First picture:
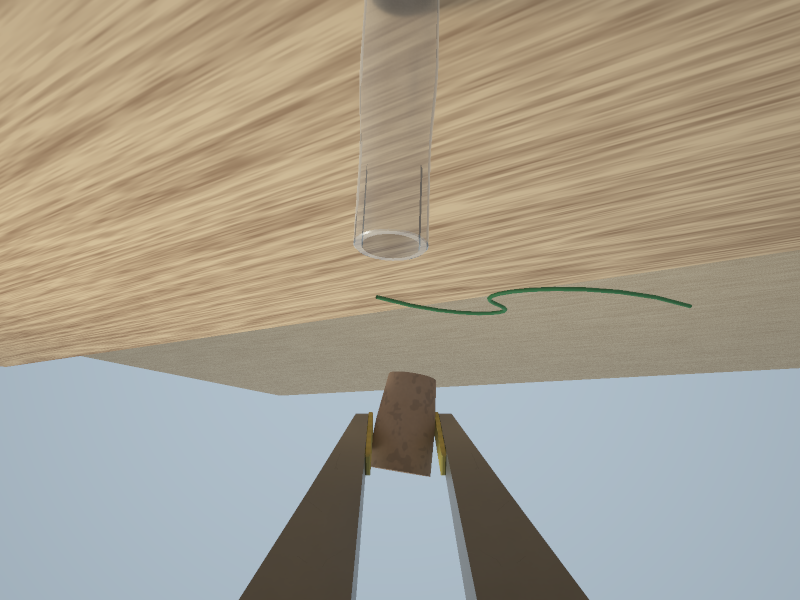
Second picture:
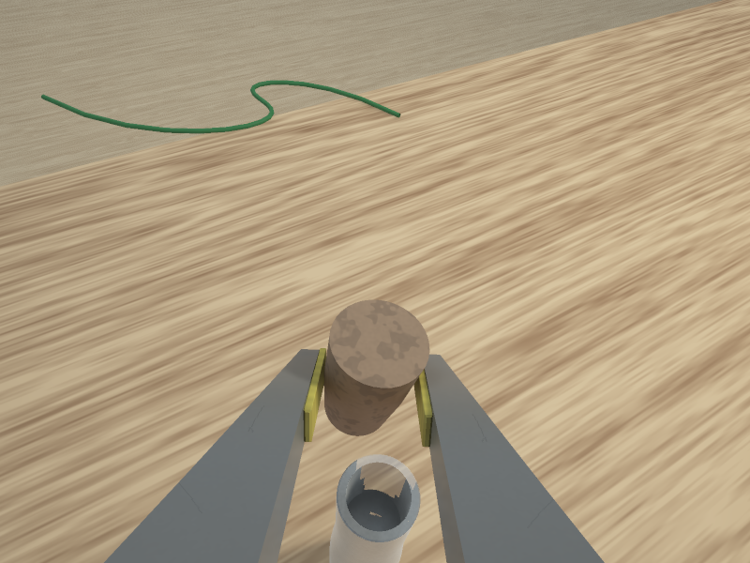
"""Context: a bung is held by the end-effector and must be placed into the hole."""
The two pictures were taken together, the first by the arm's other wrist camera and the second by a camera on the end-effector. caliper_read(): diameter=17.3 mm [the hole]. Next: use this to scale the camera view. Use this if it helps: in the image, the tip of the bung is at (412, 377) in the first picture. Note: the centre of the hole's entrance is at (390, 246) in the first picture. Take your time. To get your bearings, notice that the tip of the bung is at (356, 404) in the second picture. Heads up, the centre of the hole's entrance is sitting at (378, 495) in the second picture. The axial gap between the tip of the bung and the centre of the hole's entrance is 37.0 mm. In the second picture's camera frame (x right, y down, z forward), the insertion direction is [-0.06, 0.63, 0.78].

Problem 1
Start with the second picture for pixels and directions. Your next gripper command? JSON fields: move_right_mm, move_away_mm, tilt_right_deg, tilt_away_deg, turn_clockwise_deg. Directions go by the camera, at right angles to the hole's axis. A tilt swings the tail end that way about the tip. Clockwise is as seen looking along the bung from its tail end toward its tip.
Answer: {"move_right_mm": 8.6, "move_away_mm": -6.5, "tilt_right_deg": -7, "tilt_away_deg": 0, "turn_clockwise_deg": 0}

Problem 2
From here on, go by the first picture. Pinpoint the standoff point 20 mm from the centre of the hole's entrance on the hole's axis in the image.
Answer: (387, 311)

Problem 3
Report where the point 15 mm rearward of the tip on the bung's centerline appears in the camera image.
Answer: (404, 430)

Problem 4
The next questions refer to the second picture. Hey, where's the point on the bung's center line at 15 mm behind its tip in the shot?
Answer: (368, 371)

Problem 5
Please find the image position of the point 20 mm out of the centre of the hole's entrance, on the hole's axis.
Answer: (385, 469)

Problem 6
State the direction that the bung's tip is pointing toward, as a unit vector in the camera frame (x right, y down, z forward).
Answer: [-0.17, 0.61, 0.78]

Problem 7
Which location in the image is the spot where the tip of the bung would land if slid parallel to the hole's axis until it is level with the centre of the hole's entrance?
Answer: (350, 464)

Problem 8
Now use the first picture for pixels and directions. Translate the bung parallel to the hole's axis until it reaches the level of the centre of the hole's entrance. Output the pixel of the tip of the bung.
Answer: (415, 257)

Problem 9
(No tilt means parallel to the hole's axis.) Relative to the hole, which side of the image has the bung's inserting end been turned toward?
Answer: Right

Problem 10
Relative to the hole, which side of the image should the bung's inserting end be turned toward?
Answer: Left
